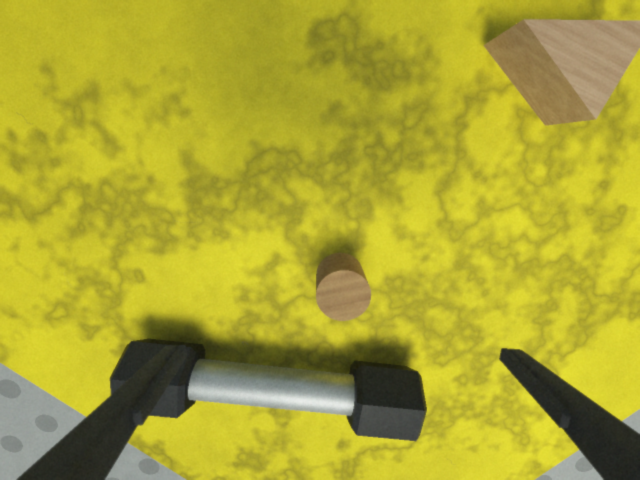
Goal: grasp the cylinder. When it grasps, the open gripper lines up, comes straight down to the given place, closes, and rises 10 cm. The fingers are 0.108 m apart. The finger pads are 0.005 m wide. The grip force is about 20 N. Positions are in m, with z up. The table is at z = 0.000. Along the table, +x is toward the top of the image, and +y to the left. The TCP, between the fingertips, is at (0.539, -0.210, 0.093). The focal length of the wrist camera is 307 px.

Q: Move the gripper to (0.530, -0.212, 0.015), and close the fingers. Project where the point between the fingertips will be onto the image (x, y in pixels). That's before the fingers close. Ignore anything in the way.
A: (337, 282)

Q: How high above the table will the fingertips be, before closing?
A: 0.015 m

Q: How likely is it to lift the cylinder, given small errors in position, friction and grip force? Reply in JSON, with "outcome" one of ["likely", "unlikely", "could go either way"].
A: {"outcome": "likely"}

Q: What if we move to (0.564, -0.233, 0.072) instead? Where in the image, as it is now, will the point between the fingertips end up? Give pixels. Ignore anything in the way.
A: (402, 262)

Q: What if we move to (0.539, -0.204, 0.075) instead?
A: (325, 324)

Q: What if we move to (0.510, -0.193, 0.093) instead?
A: (298, 420)

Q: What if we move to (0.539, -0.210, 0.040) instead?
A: (335, 287)
